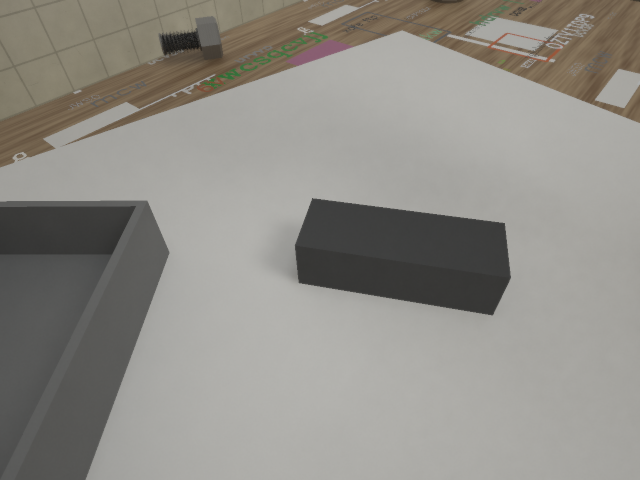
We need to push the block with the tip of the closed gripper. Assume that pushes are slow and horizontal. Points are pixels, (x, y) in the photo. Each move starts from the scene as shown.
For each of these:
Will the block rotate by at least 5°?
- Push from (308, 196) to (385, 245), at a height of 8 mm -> Yes
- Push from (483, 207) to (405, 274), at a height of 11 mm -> Yes
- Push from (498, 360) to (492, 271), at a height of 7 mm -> Yes
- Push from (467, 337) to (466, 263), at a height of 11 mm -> Yes
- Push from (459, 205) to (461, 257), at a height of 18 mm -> Yes
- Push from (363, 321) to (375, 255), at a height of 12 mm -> Yes
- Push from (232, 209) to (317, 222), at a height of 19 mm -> No
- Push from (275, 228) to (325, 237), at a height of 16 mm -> No
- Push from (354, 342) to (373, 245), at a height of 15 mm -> Yes
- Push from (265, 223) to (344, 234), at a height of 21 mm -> No
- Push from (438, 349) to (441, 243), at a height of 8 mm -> Yes
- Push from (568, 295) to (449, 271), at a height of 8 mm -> No
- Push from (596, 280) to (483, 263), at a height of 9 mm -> No
